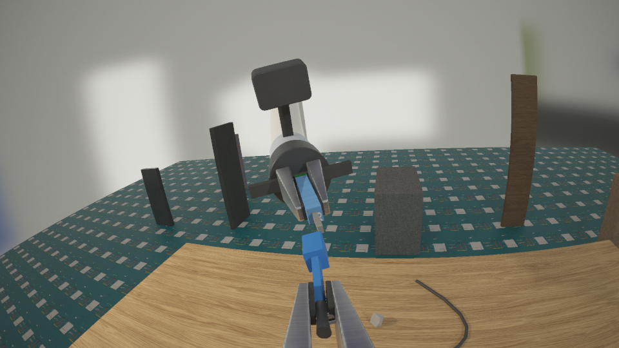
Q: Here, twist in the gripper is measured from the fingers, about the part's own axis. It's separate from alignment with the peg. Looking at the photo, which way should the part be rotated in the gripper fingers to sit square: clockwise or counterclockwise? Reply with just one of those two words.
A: clockwise
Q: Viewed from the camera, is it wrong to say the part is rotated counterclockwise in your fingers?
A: No
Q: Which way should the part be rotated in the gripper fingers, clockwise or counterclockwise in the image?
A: Clockwise
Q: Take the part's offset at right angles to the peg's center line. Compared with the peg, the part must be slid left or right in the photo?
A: Right
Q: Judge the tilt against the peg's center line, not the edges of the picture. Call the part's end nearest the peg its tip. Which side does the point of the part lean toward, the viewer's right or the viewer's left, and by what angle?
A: The viewer's right, 6°
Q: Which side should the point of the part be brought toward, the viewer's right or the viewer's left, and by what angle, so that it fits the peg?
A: The viewer's left, 6°
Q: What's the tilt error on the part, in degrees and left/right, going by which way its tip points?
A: 6° right
